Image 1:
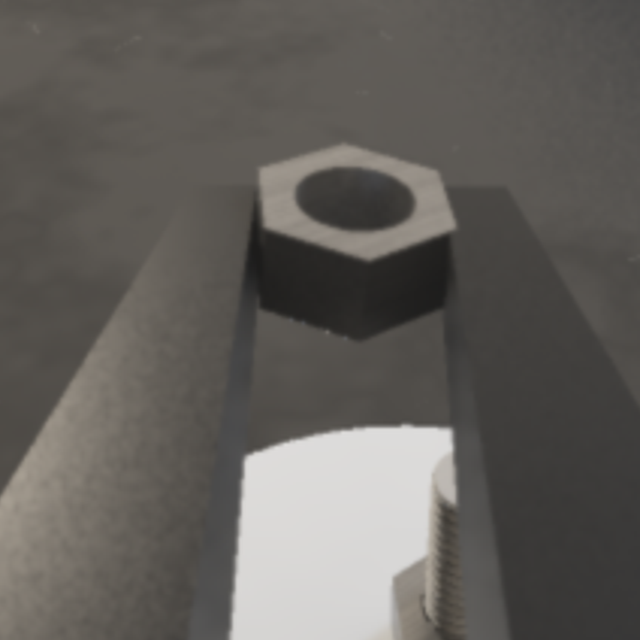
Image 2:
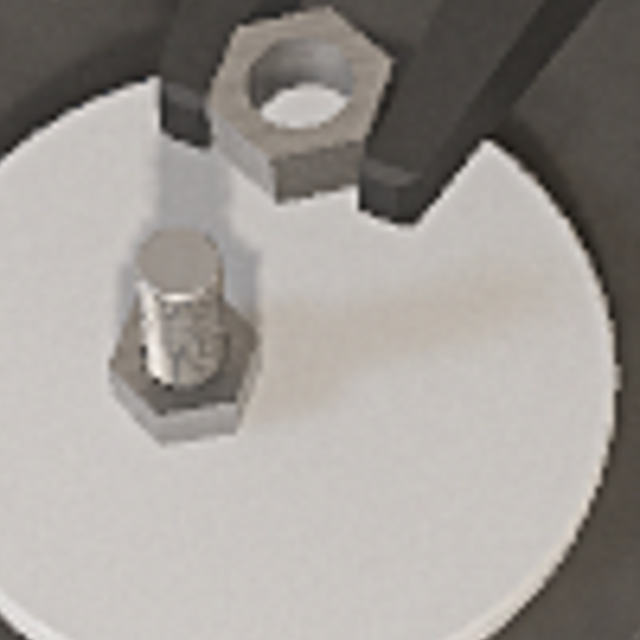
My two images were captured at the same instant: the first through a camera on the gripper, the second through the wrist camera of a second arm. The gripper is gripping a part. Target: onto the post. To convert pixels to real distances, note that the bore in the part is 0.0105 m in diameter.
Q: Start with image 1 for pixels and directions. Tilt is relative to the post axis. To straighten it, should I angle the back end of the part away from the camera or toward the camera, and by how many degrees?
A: Toward the camera, 3 degrees
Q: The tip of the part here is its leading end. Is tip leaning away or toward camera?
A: toward
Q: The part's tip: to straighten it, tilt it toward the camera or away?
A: Away, by 3°.
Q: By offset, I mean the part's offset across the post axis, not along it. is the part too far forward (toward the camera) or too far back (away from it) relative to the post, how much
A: too far forward, 4.6 mm
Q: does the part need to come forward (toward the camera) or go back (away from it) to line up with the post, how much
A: back, 4.6 mm
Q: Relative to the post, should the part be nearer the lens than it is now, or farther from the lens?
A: Farther
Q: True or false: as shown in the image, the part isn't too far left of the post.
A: False
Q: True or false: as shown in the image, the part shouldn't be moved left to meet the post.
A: True
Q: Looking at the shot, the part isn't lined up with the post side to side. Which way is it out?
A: Left
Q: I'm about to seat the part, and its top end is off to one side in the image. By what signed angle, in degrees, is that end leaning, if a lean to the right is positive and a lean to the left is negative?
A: 4°
